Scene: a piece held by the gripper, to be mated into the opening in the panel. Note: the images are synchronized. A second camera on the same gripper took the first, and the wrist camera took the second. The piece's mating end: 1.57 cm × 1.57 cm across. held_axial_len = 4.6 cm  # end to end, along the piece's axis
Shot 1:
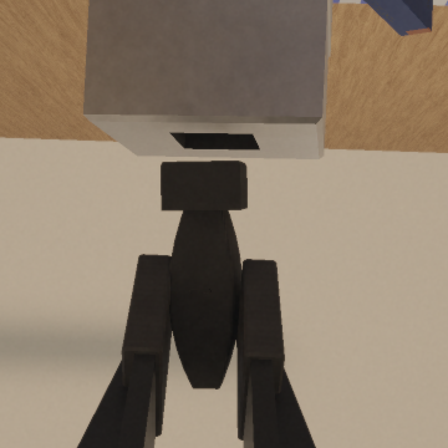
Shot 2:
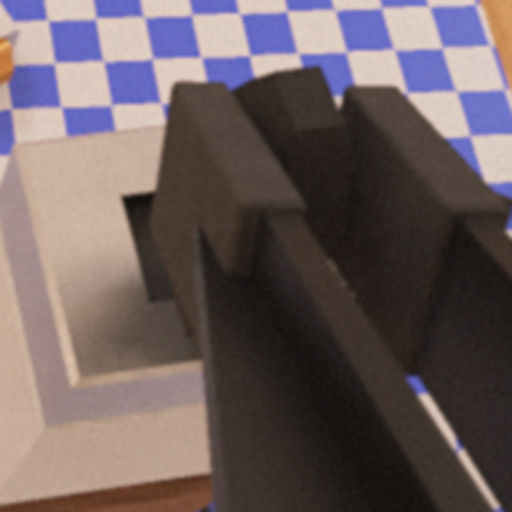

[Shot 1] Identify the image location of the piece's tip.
[205, 162]
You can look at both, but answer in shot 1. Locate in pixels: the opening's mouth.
[216, 141]
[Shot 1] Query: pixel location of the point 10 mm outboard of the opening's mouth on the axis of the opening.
[214, 187]
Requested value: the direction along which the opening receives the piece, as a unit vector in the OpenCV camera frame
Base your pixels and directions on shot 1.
[0.05, -1.00, 0.03]
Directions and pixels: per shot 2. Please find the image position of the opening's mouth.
[190, 240]
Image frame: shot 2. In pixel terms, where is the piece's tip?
[223, 282]
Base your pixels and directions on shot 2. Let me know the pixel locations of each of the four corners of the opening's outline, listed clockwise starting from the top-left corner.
[119, 195], [229, 180], [263, 287], [149, 303]
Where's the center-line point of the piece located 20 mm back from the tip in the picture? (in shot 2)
[255, 212]
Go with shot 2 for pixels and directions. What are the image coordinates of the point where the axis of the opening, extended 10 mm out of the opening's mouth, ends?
[208, 215]
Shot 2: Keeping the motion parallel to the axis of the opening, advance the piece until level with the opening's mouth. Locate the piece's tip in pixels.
[211, 296]
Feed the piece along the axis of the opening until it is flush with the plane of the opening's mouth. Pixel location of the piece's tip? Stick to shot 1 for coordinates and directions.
[206, 132]
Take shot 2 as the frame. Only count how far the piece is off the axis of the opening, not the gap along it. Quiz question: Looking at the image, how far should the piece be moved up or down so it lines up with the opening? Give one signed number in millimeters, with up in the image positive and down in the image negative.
+8.8 mm
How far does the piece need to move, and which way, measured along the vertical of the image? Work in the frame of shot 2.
8.8 mm toward the top
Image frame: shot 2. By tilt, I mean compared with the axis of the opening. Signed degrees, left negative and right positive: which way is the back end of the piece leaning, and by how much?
-3°
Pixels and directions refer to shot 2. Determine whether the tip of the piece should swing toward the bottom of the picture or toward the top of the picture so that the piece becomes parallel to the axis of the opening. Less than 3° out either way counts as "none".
up
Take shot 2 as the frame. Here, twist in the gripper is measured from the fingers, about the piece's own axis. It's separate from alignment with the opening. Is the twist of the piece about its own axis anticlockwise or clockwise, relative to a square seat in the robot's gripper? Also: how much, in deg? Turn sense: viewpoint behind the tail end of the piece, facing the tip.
8° anticlockwise
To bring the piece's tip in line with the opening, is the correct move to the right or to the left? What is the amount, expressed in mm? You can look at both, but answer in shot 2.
2.0 mm left
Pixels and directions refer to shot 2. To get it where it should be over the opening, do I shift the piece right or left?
left
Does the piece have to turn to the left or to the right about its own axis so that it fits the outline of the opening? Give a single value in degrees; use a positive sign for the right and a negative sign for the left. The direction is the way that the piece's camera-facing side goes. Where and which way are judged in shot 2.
1
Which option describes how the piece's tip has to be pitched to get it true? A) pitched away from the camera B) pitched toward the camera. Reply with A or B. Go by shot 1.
A
